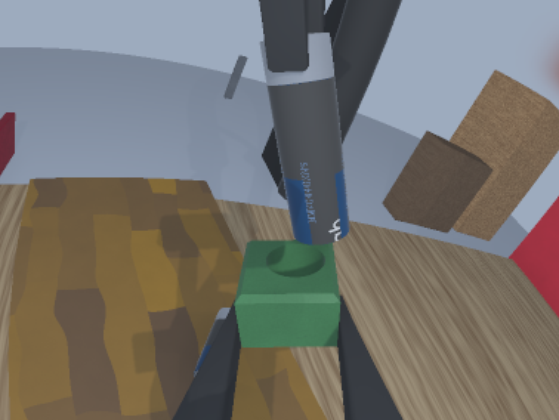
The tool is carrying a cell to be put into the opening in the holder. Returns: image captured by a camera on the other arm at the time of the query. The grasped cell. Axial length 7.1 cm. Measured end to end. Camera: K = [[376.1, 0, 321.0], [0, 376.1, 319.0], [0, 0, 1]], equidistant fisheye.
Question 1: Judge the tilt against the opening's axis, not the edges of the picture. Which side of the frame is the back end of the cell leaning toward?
Left
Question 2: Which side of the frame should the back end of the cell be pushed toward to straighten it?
Right
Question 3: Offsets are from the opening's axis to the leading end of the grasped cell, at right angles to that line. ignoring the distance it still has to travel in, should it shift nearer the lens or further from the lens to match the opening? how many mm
nearer the lens, 6.4 mm
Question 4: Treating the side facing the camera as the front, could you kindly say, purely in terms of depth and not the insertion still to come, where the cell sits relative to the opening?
Behind it
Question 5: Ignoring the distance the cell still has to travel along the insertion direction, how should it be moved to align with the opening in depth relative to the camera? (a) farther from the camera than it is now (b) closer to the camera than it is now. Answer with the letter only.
b
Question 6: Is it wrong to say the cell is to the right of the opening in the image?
No
